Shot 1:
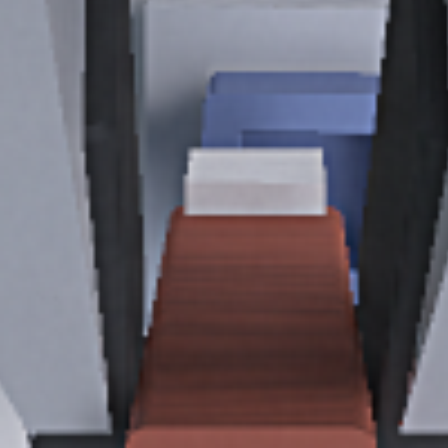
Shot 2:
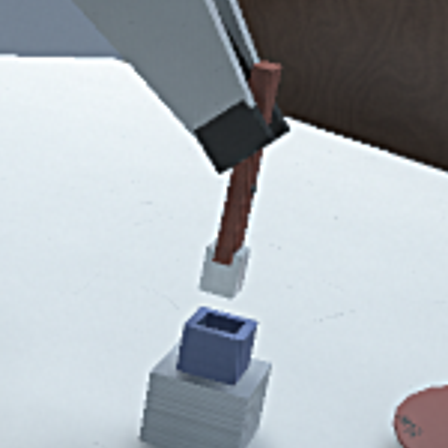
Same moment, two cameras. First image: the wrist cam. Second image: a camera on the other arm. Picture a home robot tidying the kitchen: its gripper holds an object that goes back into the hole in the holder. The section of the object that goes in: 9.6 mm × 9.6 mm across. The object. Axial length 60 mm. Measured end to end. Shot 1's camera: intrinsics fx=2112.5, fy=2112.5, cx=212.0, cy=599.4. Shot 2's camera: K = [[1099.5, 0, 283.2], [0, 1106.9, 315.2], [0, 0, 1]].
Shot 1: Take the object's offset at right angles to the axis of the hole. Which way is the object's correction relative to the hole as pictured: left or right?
Right
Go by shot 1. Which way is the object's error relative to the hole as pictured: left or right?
Left
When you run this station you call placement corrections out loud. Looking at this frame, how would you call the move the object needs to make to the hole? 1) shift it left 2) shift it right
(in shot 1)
2
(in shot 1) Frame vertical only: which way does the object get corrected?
Toward the bottom
